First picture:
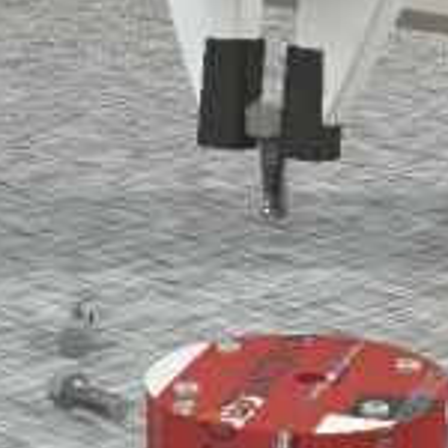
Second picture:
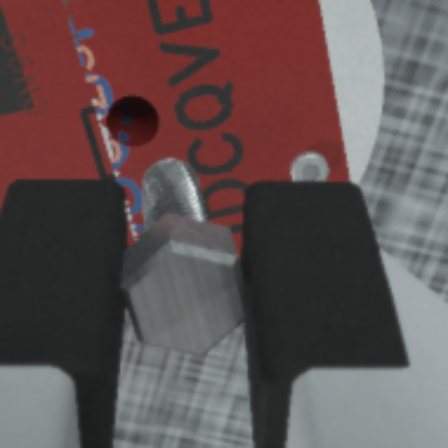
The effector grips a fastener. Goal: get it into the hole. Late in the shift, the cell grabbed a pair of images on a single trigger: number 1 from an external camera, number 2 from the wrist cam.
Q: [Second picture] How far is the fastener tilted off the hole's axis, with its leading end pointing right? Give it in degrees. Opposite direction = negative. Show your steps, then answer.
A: Leading end at [170, 184]
20 mm back along its center line: [183, 277]
If it were straight, that would be at [166, 278]
The difference has a component of 17.2 px right
At about 12.18 px/mm, that's 17.2 / 12.18 = 1.4 mm
Its back end leans asin(1.4 / 20) = 4° that way, so its leading end points left
Answer: -4
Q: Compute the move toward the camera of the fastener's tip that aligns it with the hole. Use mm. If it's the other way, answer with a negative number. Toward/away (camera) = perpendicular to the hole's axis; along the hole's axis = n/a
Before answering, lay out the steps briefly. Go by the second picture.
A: The second picture: leading end at [170, 184], hole at [132, 121]
The first picture: leading end at [276, 217], hole at [310, 378]
Let g be the gap along the axis, d the offset away from the second picture's camera, and s the offset to the right in the second picture
s ≈ 5.2 mm
In the second picture it looks 5.6 mm out along the axis: 0.32 g + 0.94 d - 0.06 s = 5.6
In the first picture it looks 34.1 mm out along the axis: 0.95 g + 0.26 d + 0.19 s = 34.1
Solving: g = 36.5 mm, d = -6.1 mm
Answer: -6.1
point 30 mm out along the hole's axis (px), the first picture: [313, 245]
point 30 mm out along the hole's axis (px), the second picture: [118, 208]
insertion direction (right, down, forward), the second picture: [-0.01, -0.47, 0.88]
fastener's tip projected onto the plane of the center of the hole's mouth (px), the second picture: [174, 82]
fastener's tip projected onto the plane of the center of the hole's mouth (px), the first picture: [274, 380]
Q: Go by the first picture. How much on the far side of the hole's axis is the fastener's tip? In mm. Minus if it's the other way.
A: -2.0
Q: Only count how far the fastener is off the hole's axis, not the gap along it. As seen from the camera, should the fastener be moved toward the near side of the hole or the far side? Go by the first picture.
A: far
